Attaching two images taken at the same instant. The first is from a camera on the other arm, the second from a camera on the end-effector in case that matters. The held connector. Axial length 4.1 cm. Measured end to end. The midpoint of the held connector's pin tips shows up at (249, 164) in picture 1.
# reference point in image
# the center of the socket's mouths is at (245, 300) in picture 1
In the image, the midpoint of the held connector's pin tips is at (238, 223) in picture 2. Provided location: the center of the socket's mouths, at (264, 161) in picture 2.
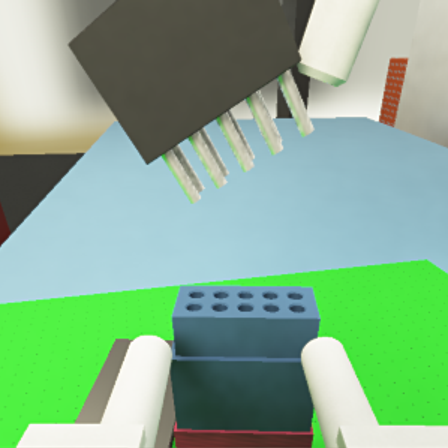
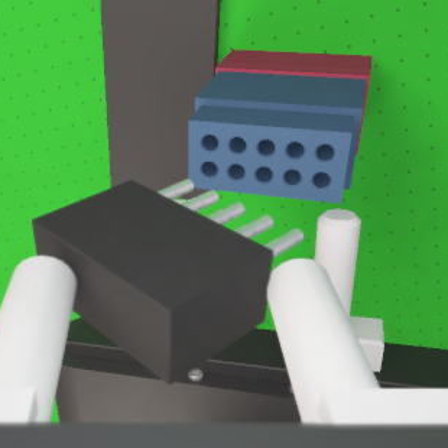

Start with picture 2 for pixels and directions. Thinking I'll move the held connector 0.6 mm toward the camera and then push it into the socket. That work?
Not yet. That move goes the wrong way. Tilt the held connector's back end 28 deg right and 11 deg toward the camera, pivoting on its leading end. Twist it 2 deg counterclockwise, as seen from its back end. Move the held connector 0.6 mm away from the camera. Then guide it straight in.
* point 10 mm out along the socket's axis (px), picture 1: (246, 271)
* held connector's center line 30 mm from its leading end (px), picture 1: (183, 37)
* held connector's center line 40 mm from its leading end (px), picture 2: (99, 295)
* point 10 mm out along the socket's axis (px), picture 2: (258, 175)
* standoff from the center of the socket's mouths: 39.7 mm
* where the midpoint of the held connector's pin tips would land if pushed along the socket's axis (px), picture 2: (265, 160)
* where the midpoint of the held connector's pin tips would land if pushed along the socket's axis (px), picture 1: (246, 299)
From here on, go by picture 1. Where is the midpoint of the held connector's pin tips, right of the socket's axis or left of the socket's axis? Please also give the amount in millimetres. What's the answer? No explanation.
right, 0.2 mm
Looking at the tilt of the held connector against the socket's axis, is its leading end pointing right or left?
right
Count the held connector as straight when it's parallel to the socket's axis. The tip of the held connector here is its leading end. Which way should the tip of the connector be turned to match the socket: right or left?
Left
